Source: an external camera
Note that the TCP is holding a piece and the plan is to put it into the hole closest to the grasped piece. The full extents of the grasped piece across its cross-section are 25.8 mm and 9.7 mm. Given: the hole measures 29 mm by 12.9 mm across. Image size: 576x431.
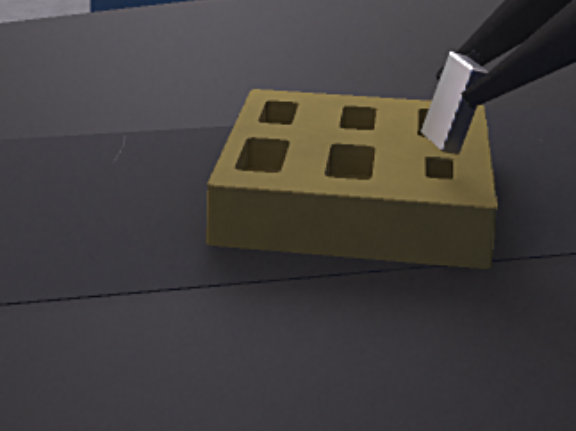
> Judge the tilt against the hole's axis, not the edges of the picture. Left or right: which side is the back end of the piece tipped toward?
Right
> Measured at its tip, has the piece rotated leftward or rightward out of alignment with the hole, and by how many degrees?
Leftward, 15°
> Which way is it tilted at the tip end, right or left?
left
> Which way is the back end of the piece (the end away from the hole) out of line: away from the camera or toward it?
Away from the camera
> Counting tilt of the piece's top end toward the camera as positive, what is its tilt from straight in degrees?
-5°
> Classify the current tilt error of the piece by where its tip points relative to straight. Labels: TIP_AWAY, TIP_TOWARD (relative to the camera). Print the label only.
TIP_TOWARD
